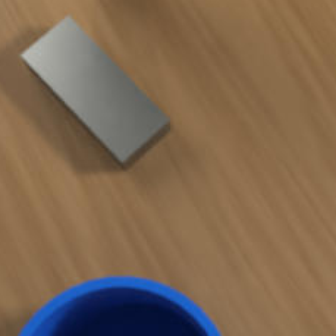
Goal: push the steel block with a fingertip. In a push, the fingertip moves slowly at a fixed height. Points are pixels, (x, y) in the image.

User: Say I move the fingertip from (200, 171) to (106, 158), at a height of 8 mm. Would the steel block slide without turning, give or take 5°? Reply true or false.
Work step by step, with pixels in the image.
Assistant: In the image, it goes mostly left.
The center of mass is at (96, 93).
The push's line passes below the center of mass.
Pushing left, below the center of mass, turns it clockwise.
Answer: false
